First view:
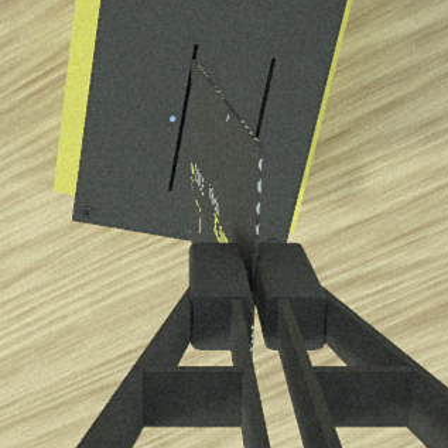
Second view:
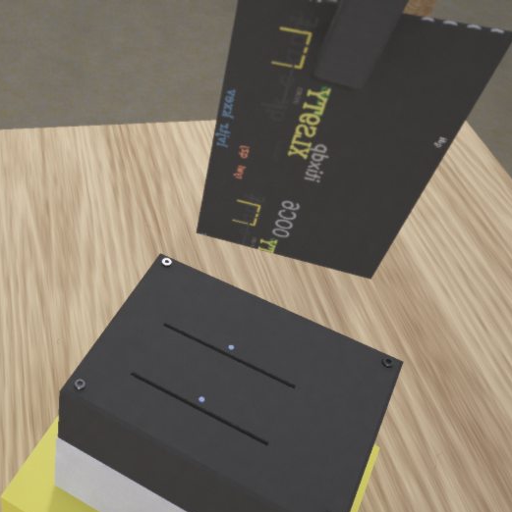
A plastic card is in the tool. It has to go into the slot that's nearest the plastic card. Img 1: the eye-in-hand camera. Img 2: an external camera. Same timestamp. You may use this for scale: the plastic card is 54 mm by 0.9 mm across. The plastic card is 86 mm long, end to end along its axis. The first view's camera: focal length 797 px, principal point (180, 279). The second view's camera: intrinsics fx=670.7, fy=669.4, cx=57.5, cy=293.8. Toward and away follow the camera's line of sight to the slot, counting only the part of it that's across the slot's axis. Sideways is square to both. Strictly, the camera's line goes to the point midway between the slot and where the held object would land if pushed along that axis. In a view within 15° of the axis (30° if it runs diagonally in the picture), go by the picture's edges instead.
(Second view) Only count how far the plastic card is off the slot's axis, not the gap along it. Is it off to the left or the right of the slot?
right
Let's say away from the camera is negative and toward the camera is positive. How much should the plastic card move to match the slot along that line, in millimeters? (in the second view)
-3.1 mm
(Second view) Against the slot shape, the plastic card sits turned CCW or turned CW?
CCW
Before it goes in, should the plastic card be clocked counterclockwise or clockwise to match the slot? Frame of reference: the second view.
clockwise
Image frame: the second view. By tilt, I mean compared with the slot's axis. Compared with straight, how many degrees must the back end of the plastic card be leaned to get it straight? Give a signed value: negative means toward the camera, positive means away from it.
+8°
